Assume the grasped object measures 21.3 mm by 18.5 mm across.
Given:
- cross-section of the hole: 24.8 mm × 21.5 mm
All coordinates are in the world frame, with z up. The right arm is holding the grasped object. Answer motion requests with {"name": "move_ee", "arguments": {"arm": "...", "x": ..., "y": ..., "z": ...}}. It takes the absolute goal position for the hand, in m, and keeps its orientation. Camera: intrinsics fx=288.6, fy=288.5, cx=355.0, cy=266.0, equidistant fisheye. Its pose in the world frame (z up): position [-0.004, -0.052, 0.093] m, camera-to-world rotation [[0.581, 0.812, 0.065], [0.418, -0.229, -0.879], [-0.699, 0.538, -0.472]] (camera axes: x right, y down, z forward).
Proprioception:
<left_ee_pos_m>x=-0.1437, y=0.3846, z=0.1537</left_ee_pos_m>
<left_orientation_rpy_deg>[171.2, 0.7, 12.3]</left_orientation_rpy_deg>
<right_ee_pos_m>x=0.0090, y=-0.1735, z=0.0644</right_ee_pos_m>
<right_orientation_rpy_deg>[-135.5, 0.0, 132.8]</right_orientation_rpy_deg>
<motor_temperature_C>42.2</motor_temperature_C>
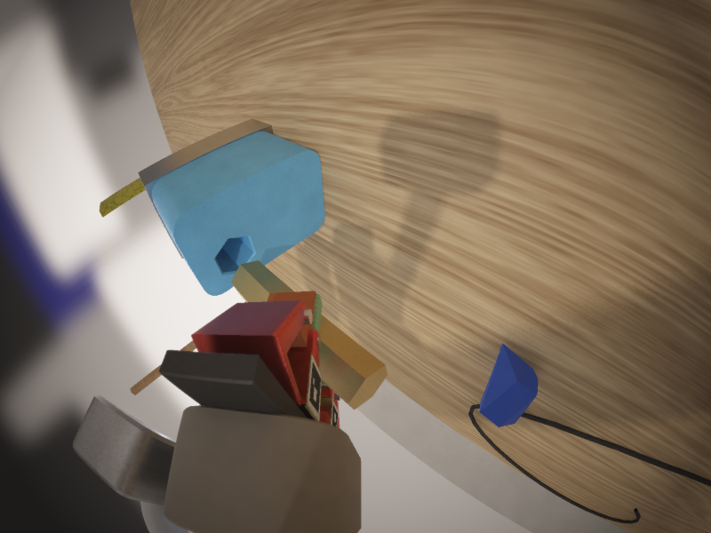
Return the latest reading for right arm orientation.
[-135.5, 0.0, 132.8]
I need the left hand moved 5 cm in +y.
{"name": "move_ee", "arguments": {"arm": "left", "x": -0.1437, "y": 0.4346, "z": 0.1537}}
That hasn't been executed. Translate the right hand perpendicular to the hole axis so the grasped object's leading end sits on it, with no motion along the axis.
{"name": "move_ee", "arguments": {"arm": "right", "x": 0.0065, "y": -0.1701, "z": 0.0625}}
